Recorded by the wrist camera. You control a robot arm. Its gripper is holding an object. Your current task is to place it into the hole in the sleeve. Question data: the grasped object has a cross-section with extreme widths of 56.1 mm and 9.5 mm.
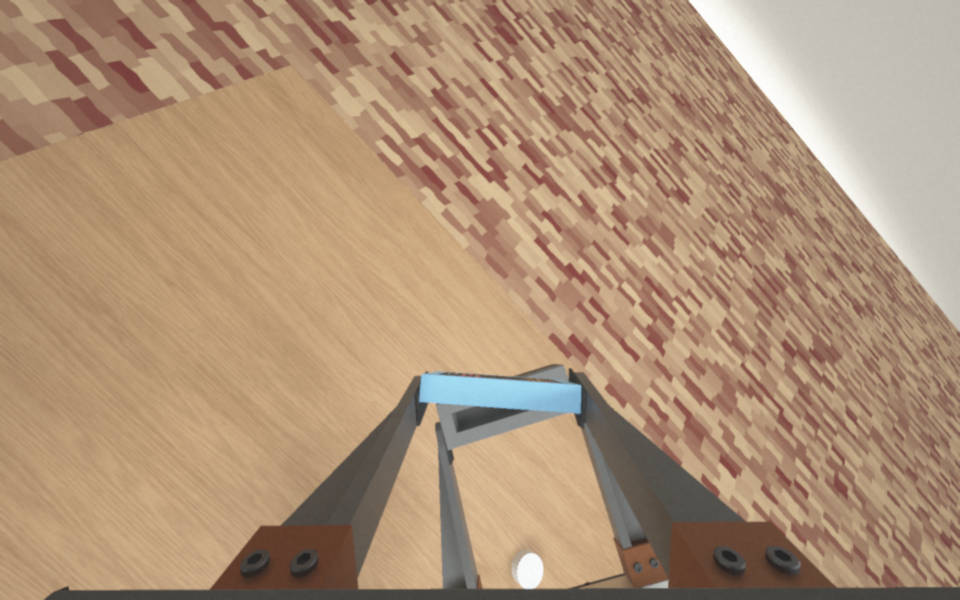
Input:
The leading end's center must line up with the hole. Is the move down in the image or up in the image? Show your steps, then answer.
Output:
Leading end at (497, 385), hole at (506, 406)
Gap along the axis ≈ 23.9 mm
Pushed straight in, it lands at (497, 382)
Its miss has a component of 24.5 px up in the image
Scale that way ≈ 1.98 px/mm
Offset = 24.5 / 1.98 = 12.4 mm
Answer: Down
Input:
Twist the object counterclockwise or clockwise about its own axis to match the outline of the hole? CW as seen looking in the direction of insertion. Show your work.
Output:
Across its leading end, its midline runs from (436, 381) to (560, 390)
Matched to the hole, that would run from (438, 404) to (556, 367)
So it's rolled about 21° clockwise
Answer: Counterclockwise
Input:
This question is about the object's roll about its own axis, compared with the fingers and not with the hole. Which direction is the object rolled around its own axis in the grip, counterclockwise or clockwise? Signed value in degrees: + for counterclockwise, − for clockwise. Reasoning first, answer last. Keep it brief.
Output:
Across its leading end, its midline runs from (436, 381) to (560, 390)
Square in the fingers, that would run from (436, 387) to (559, 384)
So it's rolled about 5° clockwise
Answer: -5
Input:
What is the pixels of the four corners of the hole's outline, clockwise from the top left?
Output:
(451, 413), (555, 381), (562, 400), (456, 433)
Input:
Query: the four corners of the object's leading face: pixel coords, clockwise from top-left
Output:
(437, 371), (560, 379), (559, 401), (435, 392)
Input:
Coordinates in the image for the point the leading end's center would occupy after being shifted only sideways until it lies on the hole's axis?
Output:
(509, 414)
